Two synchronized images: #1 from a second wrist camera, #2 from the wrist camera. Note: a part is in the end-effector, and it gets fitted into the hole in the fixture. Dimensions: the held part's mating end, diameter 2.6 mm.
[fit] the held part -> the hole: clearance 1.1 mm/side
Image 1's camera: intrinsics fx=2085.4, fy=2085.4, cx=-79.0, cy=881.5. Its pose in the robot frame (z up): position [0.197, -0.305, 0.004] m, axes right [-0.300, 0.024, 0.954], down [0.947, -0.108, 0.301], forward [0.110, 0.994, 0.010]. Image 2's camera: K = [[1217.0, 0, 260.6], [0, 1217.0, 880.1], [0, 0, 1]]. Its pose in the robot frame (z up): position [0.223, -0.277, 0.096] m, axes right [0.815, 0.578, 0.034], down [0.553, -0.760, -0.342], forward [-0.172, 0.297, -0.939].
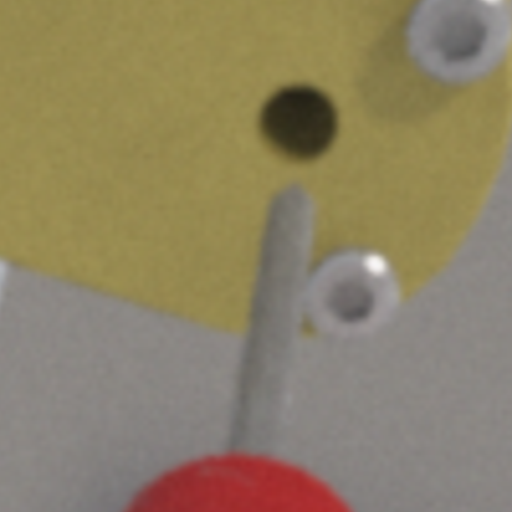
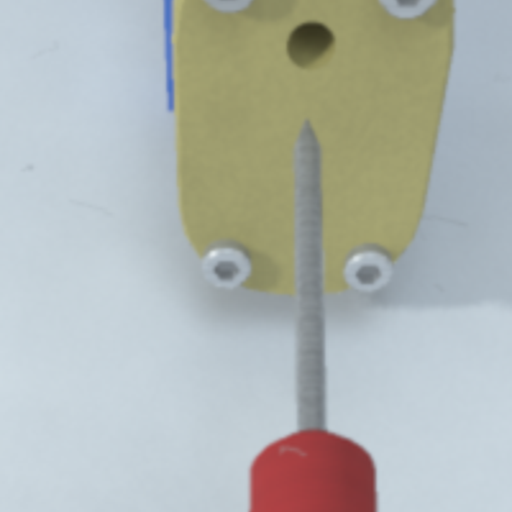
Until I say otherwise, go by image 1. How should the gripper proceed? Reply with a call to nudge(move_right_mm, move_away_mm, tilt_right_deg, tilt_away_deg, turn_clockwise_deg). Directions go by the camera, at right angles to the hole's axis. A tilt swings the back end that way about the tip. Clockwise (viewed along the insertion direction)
nudge(-0.4, 0.5, 0, 0, 0)
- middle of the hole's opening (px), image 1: (297, 125)
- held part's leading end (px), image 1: (295, 184)
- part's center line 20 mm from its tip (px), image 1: (271, 345)
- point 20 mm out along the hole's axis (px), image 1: (275, 265)
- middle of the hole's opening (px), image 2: (311, 46)
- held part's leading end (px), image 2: (306, 120)
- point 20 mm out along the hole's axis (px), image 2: (314, 199)
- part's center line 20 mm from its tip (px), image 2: (309, 283)
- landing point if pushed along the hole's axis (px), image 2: (305, 43)
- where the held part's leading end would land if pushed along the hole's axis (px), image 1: (305, 116)
